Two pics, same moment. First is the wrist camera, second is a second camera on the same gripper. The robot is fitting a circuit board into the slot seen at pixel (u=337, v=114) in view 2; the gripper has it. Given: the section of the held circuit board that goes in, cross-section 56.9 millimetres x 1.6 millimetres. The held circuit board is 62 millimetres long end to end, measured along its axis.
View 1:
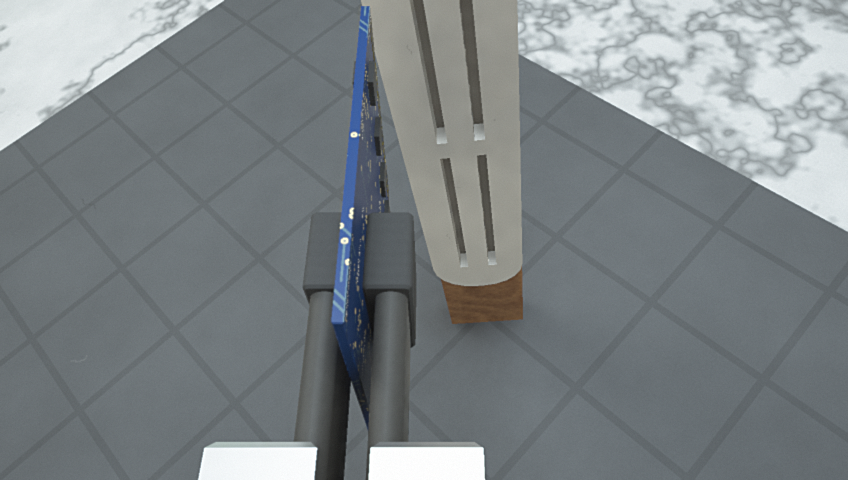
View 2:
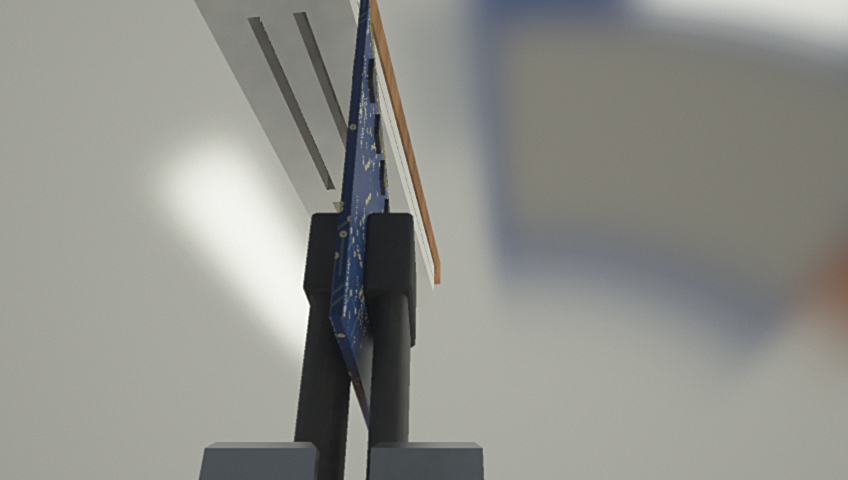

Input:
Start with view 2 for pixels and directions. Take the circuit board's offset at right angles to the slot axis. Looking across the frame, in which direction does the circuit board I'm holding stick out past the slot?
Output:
To the right.
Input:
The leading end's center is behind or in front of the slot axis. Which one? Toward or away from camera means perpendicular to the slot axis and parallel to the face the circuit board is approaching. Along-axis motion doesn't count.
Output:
In front
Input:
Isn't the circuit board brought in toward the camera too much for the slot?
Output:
Yes
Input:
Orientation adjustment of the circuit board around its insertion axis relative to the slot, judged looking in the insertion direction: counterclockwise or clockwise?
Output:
counterclockwise
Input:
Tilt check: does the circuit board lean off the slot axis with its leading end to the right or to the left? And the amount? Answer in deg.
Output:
1 deg left
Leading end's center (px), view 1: [377, 116]
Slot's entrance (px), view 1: [426, 54]
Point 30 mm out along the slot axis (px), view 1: [427, 164]
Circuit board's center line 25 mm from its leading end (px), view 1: [371, 209]
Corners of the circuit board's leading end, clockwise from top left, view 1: [361, 9], [370, 9], [389, 191], [382, 191]
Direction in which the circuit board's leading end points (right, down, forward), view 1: [0.00, -0.85, 0.53]
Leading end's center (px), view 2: [377, 110]
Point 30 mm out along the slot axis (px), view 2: [323, 219]
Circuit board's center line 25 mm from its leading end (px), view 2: [371, 204]
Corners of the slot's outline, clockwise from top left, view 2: [292, 13], [305, 11], [369, 186], [359, 187]
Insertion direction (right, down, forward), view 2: [0.01, -0.85, 0.53]
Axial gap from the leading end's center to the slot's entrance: 0.8 cm
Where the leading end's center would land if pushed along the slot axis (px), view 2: [379, 83]
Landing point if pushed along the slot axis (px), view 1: [378, 89]
